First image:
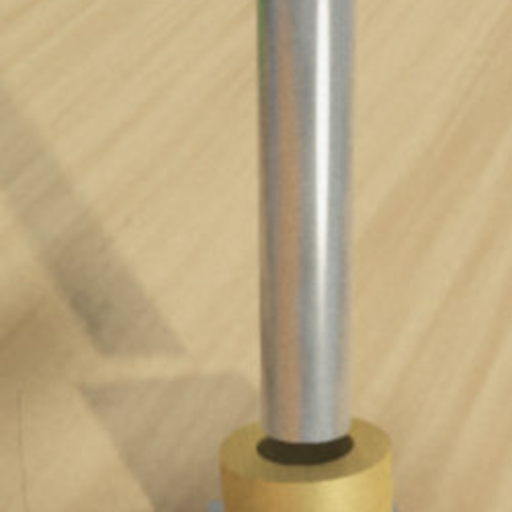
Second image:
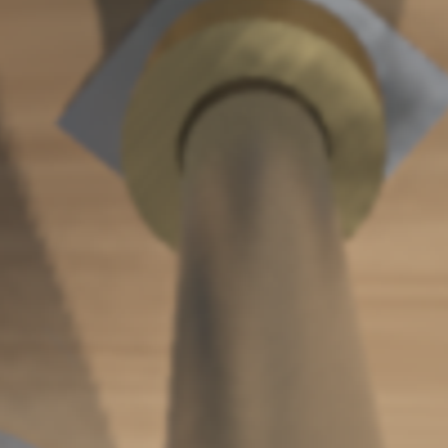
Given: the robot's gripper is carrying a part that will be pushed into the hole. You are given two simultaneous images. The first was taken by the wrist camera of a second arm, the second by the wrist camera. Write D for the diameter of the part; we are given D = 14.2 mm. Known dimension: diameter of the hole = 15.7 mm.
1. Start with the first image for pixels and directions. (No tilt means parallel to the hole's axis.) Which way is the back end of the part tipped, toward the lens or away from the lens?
Away from the lens

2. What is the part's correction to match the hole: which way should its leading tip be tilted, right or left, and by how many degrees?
Right, 3 degrees

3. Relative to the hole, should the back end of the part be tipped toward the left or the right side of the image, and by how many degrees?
Toward the left side, 3 degrees
